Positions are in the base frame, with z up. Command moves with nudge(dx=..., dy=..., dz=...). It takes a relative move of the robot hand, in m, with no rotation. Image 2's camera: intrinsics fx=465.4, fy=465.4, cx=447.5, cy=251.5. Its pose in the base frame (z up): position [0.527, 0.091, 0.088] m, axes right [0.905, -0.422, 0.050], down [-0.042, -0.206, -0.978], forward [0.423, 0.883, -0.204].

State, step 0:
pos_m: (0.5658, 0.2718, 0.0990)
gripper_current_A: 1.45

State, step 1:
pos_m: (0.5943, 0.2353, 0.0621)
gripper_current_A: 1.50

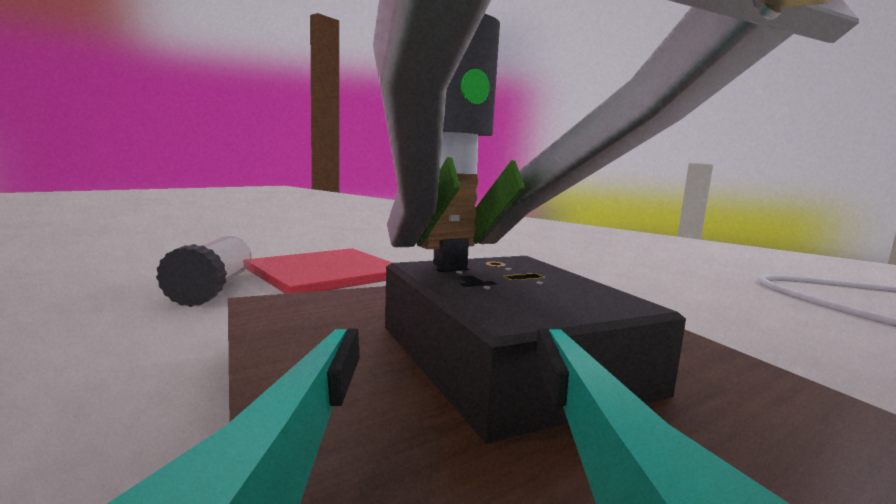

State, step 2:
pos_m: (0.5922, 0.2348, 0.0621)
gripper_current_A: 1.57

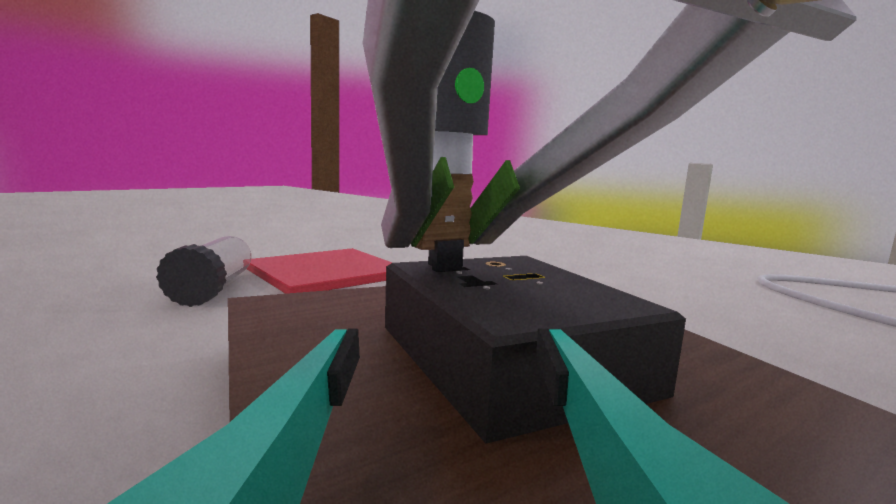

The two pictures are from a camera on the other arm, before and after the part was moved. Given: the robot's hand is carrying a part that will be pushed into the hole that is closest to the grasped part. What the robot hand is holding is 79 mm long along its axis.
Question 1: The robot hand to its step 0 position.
nudge(dx=-0.0264, dy=0.0370, dz=0.0369)
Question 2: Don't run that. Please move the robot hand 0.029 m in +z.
nudge(dx=0.0000, dy=0.0000, dz=0.0290)
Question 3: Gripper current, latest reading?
1.57 A
